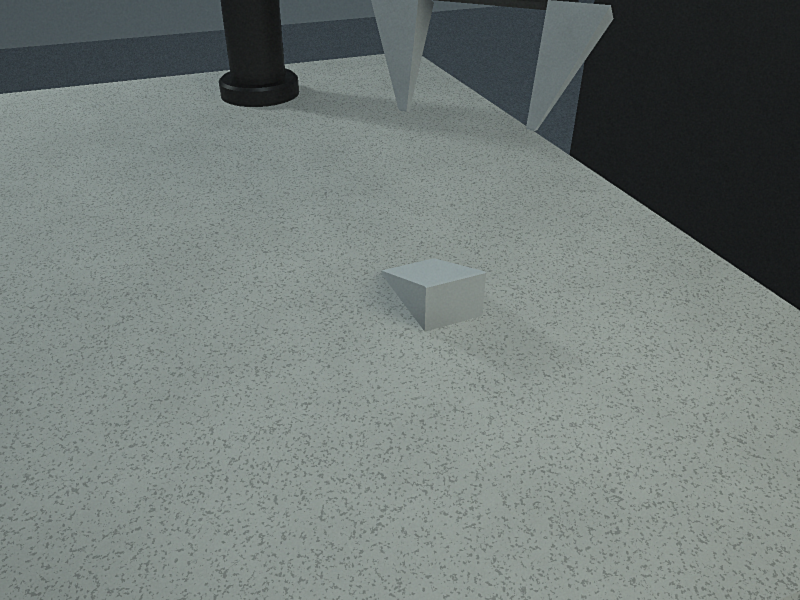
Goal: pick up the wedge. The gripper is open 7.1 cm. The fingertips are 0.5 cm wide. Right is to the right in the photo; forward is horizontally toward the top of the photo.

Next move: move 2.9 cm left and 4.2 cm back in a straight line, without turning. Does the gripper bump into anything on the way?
No.
